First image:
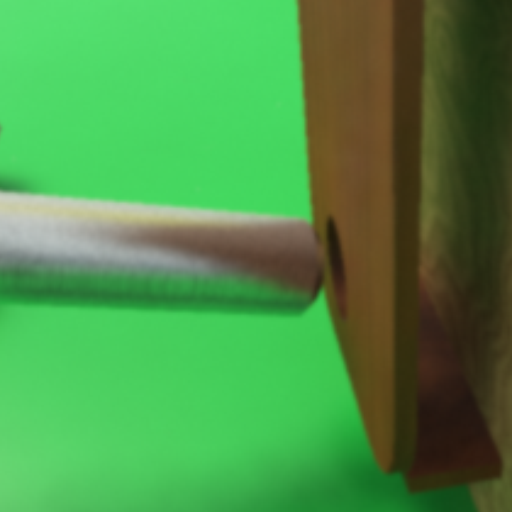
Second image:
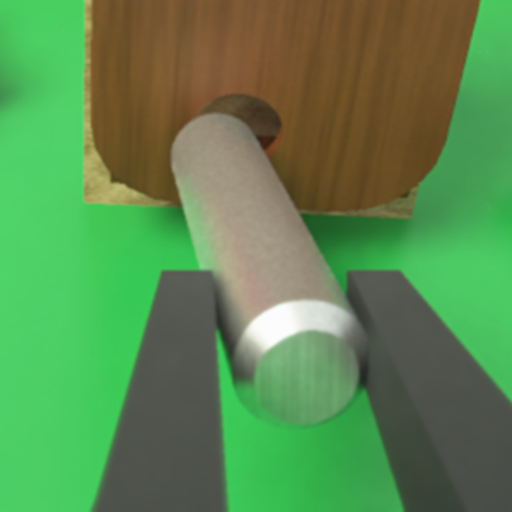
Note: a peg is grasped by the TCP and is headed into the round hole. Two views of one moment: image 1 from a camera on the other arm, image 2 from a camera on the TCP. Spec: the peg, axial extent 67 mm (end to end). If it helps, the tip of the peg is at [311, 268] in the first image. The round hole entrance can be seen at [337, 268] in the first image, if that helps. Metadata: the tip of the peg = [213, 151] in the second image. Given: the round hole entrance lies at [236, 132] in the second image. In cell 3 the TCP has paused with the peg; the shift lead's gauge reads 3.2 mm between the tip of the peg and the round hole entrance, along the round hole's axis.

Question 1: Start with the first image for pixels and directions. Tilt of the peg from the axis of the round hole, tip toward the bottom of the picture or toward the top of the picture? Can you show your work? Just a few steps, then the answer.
Tip at [311, 268]
30 mm back along its center line: [108, 255]
If it were straight, that would be at [108, 296]
The difference has a component of 40.1 px toward the top of the picture
At about 7.14 px/mm, that's 40.1 / 7.14 = 5.6 mm
Its back end leans asin(5.6 / 30) = 11° that way, so its tip points toward the bottom of the picture
Final answer: Down
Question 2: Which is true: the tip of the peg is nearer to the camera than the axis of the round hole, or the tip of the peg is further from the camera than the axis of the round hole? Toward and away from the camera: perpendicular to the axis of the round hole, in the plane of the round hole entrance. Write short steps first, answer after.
The first image: tip at [311, 268], round hole at [337, 268]
The second image: tip at [213, 151], round hole at [236, 132]
Let g be the gap along the axis, d the offset away from the first image's camera, and s the offset downward in the first image
s ≈ -0.6 mm
In the first image it looks 3.7 mm out along the axis: 0.99 g + 0.14 d = 3.7
In the second image it looks -4.1 mm across the axis (right is positive): -0.89 d + 0.45 s = -4.1
Solving: g = 3.1 mm, d = 4.3 mm
Final answer: Further
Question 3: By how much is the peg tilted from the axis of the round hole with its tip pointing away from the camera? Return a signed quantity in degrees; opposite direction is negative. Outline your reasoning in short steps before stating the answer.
If it were straight, the peg would be seen about 84° from end-on
It's seen about 69° from end-on
Its back end leans 84 - 69 = 15° nearer to the camera, so its tip points further from the camera
Final answer: 15
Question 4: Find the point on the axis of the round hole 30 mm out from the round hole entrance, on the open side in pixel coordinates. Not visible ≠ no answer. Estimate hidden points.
[129, 298]
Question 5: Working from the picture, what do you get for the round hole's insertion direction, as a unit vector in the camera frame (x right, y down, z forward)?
[0.98, -0.16, 0.15]
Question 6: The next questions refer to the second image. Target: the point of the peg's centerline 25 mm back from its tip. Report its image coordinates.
[238, 211]
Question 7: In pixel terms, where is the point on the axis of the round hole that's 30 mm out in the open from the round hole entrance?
[244, 255]
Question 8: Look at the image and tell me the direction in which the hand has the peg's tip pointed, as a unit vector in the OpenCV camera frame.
[-0.11, -0.24, 0.97]
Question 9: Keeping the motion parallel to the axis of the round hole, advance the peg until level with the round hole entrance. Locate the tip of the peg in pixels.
[213, 140]
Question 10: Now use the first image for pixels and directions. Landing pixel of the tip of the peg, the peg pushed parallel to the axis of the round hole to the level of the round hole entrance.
[332, 265]
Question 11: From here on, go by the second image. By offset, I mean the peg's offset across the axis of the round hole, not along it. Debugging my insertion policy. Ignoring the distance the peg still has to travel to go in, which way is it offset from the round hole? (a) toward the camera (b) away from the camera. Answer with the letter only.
b
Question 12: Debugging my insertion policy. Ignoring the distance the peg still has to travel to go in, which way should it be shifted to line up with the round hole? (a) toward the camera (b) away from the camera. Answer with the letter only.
a
